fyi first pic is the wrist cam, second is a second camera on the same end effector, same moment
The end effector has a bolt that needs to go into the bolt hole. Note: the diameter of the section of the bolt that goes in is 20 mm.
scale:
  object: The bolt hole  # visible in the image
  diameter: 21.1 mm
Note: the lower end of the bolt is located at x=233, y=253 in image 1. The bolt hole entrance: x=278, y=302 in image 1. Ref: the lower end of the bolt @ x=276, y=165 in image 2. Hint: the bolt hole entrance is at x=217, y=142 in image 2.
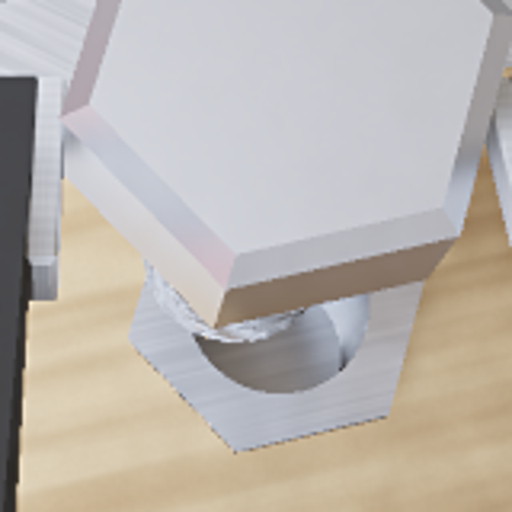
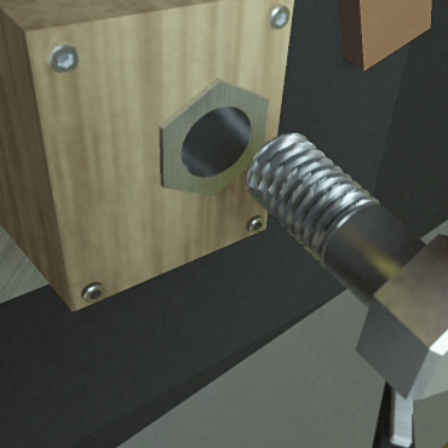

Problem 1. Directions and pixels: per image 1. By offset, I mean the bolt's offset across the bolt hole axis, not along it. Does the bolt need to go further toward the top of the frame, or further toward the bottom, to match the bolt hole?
Further toward the bottom
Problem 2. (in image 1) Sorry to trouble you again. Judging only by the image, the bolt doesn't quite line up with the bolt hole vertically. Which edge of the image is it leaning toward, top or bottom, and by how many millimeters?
Top, 1.3 mm
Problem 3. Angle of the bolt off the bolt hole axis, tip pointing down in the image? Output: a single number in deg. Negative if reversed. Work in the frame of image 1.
-0.2
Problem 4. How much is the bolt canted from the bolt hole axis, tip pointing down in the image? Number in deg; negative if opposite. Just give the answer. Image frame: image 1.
-0.2
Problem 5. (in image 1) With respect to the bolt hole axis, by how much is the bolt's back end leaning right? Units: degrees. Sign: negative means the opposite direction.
1.0
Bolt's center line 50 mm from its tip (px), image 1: x=273, y=121
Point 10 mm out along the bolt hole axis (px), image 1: x=284, y=284
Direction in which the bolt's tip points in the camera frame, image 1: [-0.02, 0.26, 0.97]
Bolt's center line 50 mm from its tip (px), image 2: x=418, y=296
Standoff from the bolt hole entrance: 19.8 mm
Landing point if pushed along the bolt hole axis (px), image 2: x=227, y=121
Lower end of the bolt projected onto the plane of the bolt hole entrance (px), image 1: x=225, y=291
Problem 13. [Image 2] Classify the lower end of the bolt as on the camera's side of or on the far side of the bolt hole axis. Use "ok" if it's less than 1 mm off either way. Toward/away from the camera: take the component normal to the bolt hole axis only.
Camera's side
